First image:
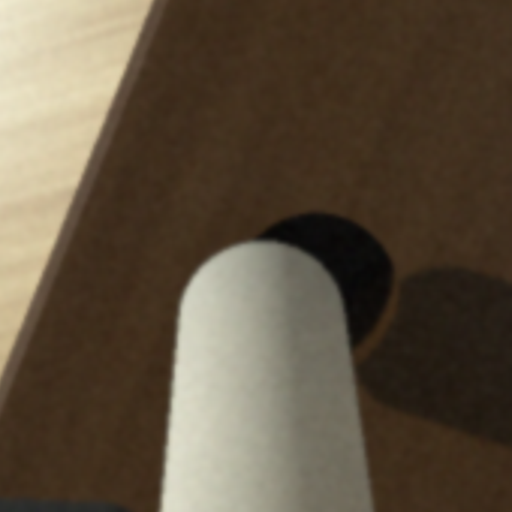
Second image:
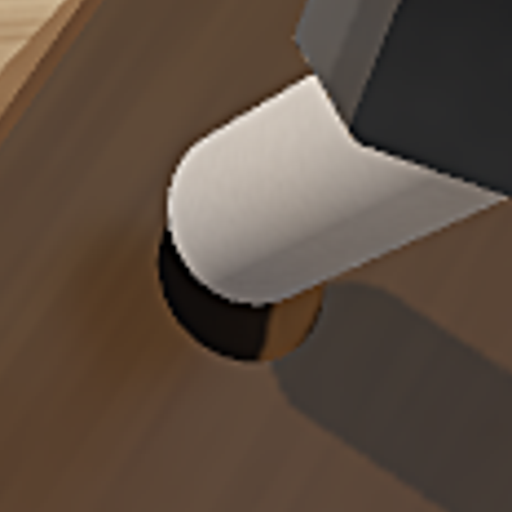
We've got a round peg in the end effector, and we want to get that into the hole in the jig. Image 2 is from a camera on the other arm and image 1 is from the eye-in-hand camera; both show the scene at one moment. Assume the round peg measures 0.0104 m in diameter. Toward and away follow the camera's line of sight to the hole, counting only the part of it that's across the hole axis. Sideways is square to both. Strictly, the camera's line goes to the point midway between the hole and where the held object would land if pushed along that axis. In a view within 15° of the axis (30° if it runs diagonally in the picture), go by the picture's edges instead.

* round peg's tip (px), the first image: [261, 321]
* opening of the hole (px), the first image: [314, 295]
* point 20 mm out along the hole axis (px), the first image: [314, 357]
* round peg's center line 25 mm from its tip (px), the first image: [265, 468]
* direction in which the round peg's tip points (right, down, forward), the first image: [0.08, -0.40, 0.91]
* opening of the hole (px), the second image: [241, 275]
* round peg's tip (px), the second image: [249, 215]
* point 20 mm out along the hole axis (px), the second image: [405, 148]
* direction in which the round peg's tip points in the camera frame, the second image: [-0.27, 0.10, 0.96]
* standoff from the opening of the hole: 8 mm
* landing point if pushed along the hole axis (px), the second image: [191, 263]
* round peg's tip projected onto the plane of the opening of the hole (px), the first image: [264, 298]
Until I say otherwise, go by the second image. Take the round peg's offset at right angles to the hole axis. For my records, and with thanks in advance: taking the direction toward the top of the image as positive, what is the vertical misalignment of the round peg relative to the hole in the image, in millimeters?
+2 mm
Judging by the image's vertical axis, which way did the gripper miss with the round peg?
Up
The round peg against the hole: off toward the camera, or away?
toward the camera
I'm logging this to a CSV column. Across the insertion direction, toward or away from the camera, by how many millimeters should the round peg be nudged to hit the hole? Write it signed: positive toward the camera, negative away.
-2
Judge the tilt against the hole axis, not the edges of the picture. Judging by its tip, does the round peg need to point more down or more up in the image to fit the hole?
down
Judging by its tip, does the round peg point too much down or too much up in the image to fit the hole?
up
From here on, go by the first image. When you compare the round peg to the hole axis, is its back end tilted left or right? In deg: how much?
right, 2°
